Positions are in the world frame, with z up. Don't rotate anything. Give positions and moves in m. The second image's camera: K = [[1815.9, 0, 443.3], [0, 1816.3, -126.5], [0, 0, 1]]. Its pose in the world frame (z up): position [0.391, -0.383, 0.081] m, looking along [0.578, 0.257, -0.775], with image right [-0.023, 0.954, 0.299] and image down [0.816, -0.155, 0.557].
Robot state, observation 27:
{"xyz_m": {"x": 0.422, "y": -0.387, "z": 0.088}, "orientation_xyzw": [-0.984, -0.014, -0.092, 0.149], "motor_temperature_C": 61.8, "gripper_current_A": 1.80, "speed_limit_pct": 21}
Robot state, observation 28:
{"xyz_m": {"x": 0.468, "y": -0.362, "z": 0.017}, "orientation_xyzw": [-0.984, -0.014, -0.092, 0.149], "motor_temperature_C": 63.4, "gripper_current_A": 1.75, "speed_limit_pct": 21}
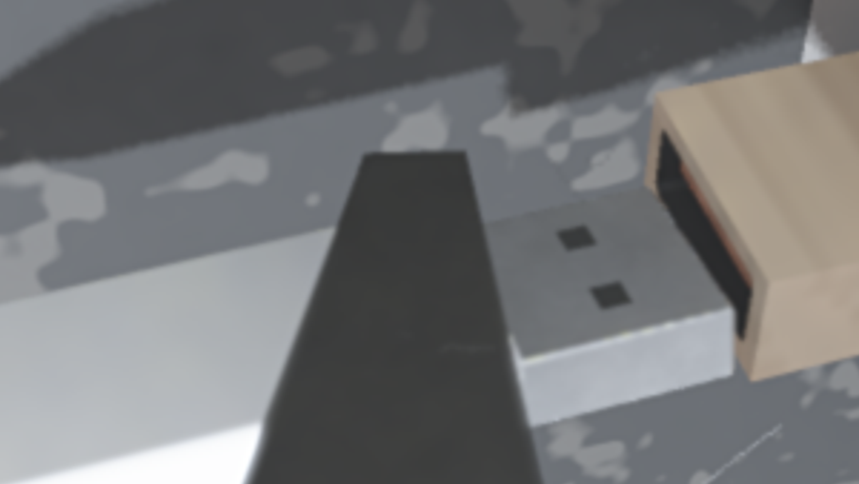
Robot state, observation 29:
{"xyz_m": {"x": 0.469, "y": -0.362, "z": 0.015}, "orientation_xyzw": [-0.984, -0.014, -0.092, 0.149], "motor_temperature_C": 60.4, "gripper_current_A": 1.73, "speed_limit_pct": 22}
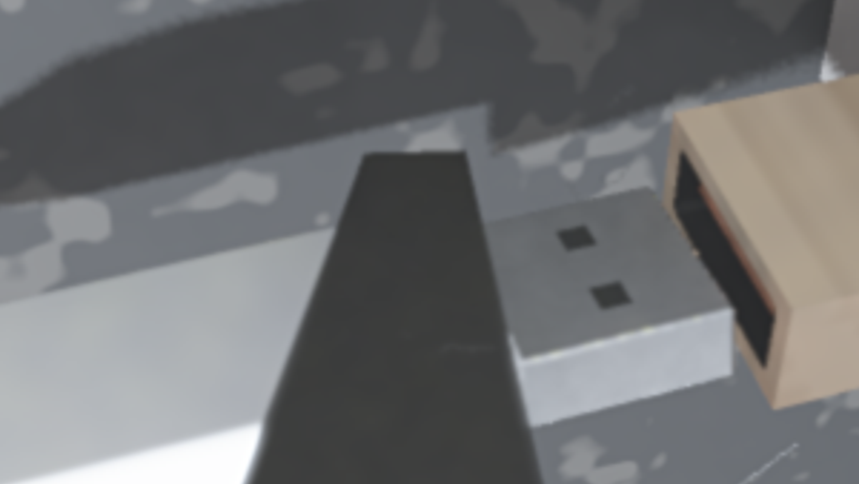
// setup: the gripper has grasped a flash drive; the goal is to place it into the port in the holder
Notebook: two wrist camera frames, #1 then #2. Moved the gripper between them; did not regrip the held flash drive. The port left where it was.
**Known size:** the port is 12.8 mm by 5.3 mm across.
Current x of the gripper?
0.469

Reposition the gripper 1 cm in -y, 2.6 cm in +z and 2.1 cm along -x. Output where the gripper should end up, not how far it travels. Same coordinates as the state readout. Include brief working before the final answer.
Now at {"x": 0.469, "y": -0.362, "z": 0.015}
Move by {"x": -0.021, "y": -0.010, "z": 0.026}
x: 0.469 - 0.021 = 0.448
y: -0.362 - 0.010 = -0.372
z: 0.015 + 0.026 = 0.041
Answer: {"x": 0.448, "y": -0.372, "z": 0.041}

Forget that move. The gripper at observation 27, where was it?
{"x": 0.422, "y": -0.387, "z": 0.088}

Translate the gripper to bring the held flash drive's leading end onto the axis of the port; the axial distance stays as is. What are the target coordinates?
{"x": 0.469, "y": -0.362, "z": 0.014}
